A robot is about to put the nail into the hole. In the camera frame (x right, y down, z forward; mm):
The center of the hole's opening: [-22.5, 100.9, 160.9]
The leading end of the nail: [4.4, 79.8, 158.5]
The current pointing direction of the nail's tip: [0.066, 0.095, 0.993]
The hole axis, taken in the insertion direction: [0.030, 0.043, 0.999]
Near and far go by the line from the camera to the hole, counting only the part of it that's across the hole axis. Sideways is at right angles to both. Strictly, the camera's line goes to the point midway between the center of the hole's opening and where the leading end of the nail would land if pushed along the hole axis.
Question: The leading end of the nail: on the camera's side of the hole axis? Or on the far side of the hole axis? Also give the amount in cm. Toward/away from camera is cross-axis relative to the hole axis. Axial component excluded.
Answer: Camera's side, 2.51 cm
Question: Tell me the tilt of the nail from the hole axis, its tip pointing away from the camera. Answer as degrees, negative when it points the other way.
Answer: 2.6
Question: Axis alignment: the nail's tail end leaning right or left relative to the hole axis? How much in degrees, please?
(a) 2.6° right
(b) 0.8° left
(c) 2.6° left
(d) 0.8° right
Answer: c
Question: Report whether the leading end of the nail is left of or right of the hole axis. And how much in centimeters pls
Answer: Right, 2.33 cm
